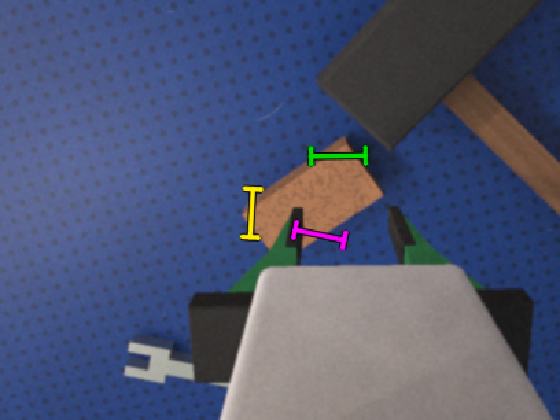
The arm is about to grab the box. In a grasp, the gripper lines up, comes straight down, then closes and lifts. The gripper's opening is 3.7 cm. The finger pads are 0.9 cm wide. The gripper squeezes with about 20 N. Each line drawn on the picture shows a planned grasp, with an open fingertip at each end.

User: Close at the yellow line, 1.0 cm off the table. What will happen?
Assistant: It slips out as the fingers close.
